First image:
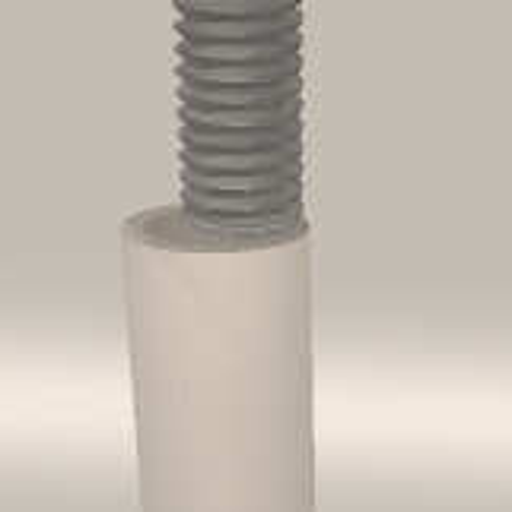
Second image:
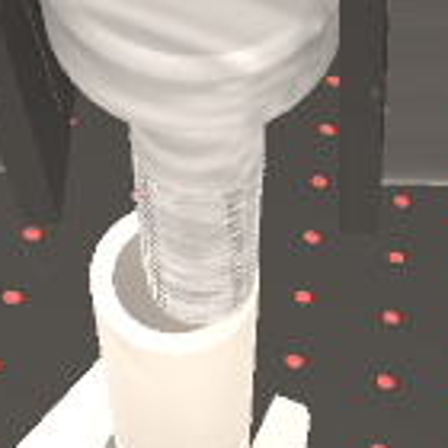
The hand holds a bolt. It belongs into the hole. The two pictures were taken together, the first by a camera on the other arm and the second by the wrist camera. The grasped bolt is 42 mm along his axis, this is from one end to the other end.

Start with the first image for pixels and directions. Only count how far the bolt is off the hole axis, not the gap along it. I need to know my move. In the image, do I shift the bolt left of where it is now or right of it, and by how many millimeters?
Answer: Left of it, 1.7 mm
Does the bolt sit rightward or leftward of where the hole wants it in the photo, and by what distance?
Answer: Rightward, 1.7 mm
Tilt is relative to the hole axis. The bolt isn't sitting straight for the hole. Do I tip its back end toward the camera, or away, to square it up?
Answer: Away
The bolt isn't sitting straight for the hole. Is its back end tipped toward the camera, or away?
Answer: Toward
